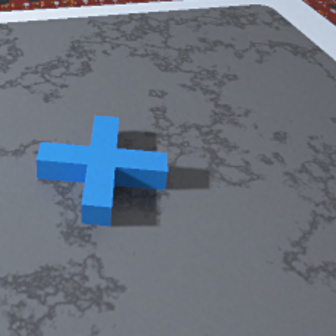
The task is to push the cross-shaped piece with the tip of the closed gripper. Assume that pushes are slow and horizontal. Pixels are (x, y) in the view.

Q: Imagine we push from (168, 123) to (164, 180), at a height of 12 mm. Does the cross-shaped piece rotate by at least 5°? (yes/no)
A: yes
